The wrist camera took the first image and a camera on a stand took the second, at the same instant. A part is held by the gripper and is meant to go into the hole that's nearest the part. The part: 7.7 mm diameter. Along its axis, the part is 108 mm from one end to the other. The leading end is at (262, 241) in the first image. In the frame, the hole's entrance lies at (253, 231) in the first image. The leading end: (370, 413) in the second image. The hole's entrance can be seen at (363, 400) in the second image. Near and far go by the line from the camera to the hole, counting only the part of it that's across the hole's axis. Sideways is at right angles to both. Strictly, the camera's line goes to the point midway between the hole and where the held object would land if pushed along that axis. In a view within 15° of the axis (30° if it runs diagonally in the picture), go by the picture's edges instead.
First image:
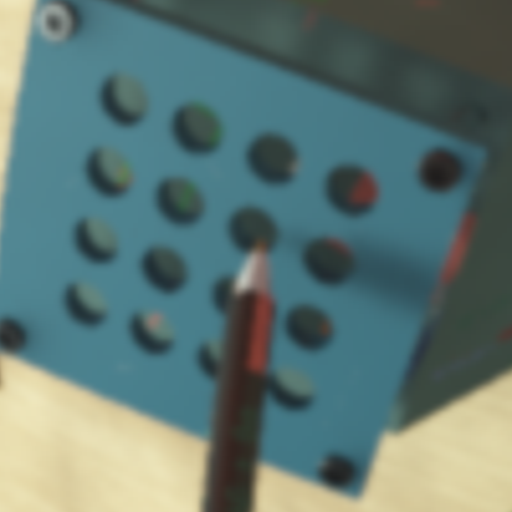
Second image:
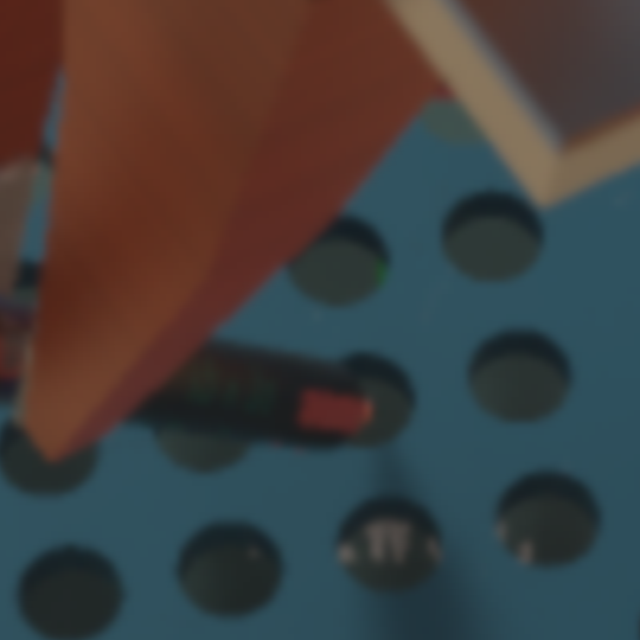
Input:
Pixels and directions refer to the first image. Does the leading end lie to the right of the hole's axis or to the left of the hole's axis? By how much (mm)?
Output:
right, 2.1 mm
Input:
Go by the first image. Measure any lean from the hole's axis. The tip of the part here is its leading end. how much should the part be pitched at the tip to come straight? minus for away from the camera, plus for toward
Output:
-18°
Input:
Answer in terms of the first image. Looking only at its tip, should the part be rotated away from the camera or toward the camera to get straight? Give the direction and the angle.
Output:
Away from the camera, 18°
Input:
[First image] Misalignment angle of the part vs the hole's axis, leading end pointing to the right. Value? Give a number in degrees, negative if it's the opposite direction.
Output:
-23
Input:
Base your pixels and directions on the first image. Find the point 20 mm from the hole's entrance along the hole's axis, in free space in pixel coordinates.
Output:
(206, 290)
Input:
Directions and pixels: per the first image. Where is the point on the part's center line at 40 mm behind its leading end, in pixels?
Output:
(230, 474)
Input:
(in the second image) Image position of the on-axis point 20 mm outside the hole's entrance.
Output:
(361, 294)
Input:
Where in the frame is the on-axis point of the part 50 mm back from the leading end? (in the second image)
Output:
(134, 373)
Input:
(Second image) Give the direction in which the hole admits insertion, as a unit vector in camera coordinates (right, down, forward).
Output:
[-0.02, 0.45, 0.90]
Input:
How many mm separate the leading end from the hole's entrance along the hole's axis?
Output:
2.1 mm
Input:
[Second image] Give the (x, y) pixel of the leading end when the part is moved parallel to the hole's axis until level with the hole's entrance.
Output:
(371, 424)
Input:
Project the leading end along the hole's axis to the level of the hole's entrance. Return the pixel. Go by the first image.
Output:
(266, 235)
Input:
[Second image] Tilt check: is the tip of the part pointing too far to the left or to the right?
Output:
right
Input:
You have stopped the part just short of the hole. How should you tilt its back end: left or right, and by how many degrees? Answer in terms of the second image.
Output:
Right, 20°
